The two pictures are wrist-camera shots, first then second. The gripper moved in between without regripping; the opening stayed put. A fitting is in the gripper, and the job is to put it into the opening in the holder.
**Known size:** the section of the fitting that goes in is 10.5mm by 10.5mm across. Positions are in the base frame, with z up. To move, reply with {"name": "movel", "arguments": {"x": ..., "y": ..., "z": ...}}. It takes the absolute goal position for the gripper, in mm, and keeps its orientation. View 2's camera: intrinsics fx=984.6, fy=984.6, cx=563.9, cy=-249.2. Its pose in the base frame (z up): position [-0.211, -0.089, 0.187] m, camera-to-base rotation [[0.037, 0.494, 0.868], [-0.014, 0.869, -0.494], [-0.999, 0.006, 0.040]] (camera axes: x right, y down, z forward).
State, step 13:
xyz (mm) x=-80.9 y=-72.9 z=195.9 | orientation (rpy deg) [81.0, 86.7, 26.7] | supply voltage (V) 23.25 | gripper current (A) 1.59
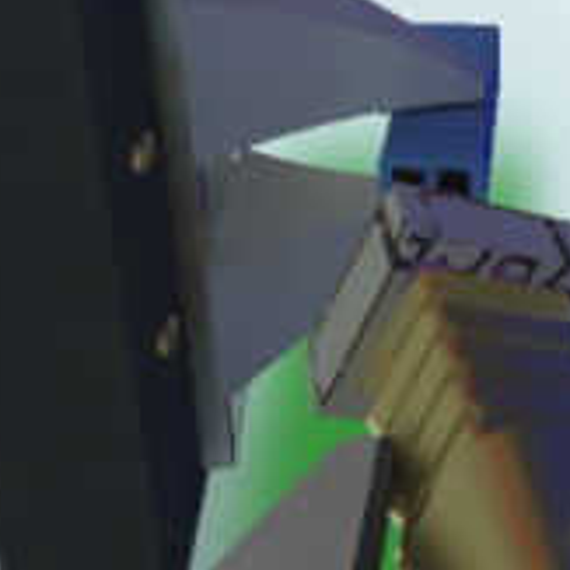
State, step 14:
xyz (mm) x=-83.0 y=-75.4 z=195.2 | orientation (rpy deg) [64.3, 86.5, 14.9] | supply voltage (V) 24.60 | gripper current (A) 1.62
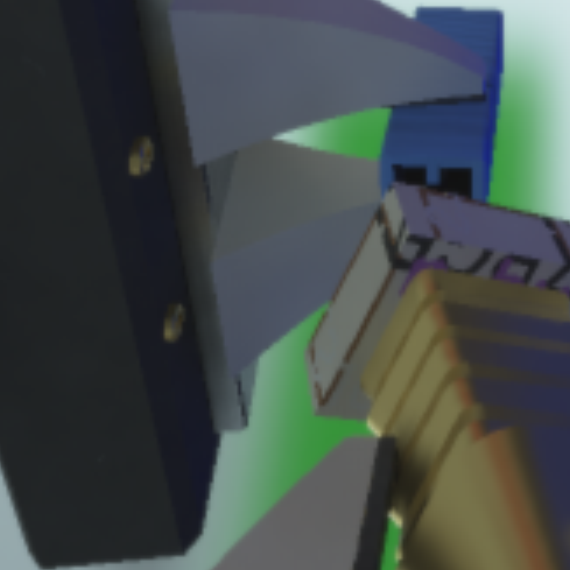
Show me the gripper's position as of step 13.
x=-80.9 y=-72.9 z=195.9
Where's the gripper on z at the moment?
195.2
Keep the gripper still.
{"name": "movel", "arguments": {"x": -83.0, "y": -75.4, "z": 195.2}}
